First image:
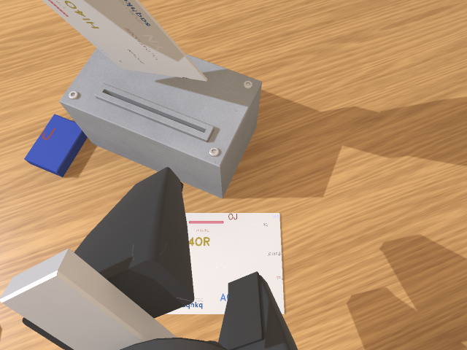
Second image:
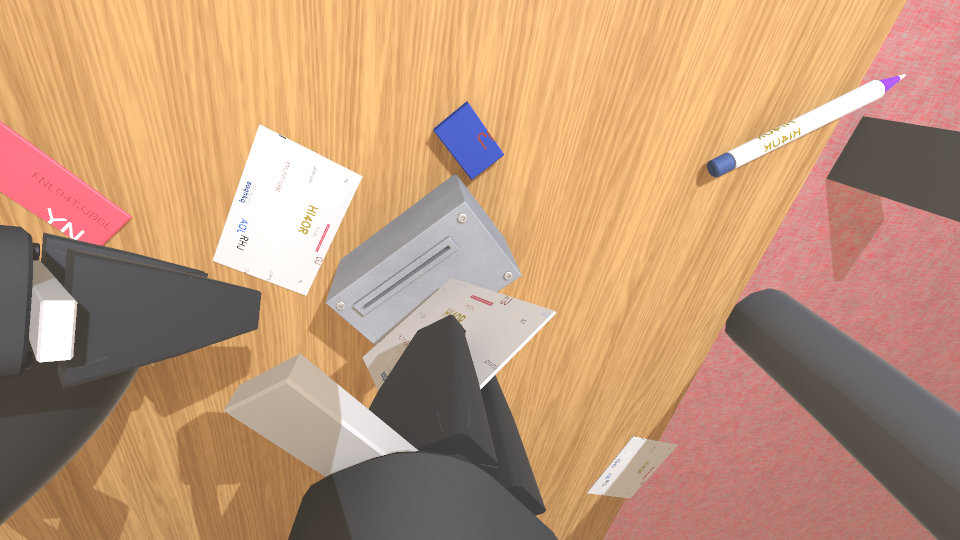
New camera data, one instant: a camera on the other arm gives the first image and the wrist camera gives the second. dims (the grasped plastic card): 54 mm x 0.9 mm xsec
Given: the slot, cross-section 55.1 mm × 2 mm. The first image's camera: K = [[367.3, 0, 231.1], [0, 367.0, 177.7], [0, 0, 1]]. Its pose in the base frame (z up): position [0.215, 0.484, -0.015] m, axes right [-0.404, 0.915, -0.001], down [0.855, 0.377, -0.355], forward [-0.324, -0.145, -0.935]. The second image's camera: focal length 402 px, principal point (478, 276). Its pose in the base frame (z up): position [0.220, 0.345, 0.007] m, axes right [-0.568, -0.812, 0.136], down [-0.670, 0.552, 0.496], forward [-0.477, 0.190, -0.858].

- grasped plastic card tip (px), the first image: (160, 73)
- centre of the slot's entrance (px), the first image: (153, 110)
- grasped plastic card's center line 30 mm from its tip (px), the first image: (110, 24)
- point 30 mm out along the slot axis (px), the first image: (138, 70)
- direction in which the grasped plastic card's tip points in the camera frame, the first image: [0.46, 0.37, 0.81]
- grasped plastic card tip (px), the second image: (409, 316)
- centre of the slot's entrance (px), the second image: (404, 278)
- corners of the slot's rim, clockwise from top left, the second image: (361, 306), (447, 245), (450, 248), (364, 309)
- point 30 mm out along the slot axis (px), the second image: (403, 313)
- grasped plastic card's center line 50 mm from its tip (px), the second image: (444, 345)
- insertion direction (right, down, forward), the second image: [-0.14, -0.50, 0.86]
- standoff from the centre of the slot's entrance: 2.0 cm
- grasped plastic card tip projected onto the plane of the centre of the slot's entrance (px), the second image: (409, 293)
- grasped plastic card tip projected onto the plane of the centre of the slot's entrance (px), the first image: (168, 99)
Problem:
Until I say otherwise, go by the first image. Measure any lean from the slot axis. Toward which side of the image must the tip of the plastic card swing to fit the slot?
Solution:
Left
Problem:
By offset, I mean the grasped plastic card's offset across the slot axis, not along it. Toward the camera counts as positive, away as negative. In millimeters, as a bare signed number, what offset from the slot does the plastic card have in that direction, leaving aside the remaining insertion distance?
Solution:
-3
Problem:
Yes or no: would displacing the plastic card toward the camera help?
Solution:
Yes
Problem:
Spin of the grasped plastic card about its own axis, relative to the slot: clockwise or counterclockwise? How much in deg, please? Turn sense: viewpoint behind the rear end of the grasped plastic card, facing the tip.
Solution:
clockwise, 3°
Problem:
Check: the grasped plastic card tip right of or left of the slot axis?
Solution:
right
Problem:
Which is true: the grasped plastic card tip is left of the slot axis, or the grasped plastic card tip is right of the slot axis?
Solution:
right
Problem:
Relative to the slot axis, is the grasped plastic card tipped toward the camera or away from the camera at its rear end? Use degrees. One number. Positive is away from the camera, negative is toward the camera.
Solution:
13
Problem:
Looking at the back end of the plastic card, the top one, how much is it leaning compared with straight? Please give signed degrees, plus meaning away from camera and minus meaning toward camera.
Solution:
+13°
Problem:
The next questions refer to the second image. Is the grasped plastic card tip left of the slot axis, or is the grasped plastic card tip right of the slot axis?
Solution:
right
